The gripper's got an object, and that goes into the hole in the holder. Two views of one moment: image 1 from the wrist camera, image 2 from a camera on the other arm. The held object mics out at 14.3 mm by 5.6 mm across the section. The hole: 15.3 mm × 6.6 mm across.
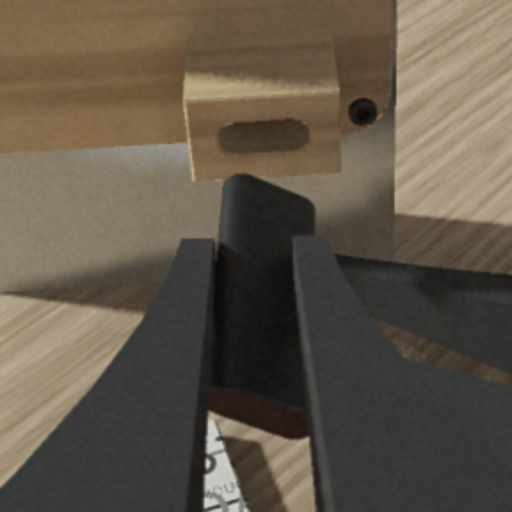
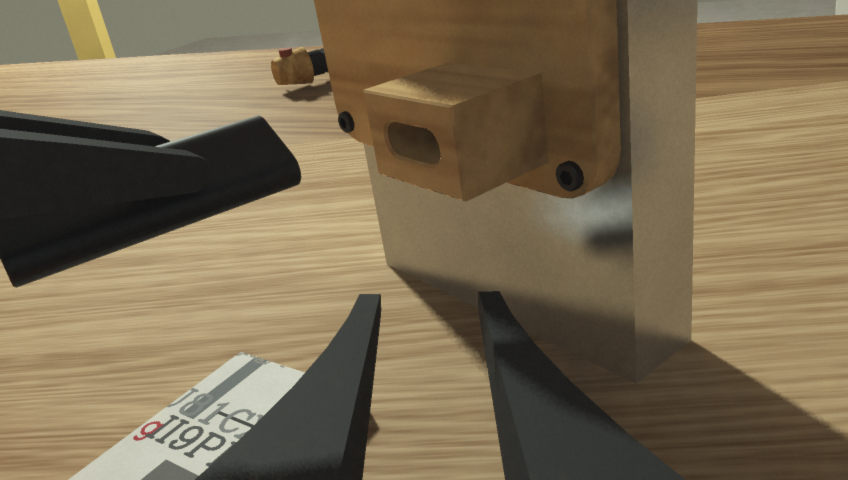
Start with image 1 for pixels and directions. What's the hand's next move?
Swing the object's back end 3° right, pivoting on its leading end. Twist it 29° counterclockwise, as seen from its back end. Move the object 7 mm to the far side. Then push it straight in.

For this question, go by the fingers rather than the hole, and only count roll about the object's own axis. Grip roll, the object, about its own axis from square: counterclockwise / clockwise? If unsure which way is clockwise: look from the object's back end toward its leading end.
Clockwise

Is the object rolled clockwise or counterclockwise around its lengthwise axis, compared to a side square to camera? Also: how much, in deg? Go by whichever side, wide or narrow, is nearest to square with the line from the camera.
Clockwise, 24°
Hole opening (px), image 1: (264, 138)
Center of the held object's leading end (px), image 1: (269, 198)
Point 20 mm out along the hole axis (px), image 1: (267, 214)
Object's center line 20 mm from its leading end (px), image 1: (265, 293)
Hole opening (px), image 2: (410, 143)
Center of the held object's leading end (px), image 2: (279, 149)
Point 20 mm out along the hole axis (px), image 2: (315, 181)
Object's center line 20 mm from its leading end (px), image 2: (150, 191)
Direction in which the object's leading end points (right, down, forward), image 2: [0.80, -0.36, 0.49]
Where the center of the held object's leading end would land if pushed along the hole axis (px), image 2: (406, 104)
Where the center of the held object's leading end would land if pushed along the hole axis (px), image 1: (265, 102)
